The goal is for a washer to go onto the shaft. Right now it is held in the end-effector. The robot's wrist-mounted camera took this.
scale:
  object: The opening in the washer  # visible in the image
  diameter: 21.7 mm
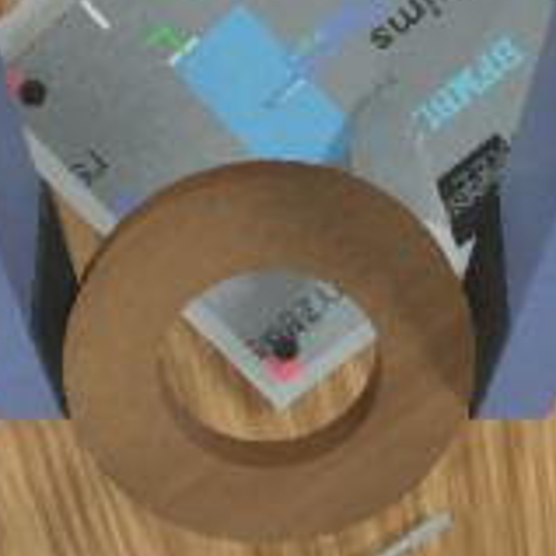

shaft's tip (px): x=413, y=260
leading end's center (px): x=268, y=348
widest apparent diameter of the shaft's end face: 88 px
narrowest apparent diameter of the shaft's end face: 79 px
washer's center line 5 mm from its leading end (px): x=271, y=372
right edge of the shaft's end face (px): x=457, y=254
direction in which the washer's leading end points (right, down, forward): [-0.05, -0.45, 0.89]
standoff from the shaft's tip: 47.6 mm
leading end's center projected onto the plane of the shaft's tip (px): x=268, y=181

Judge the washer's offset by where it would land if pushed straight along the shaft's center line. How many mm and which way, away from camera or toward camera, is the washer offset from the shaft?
13.9 mm toward the camera.

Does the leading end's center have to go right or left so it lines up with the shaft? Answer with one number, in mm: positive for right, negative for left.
17.8
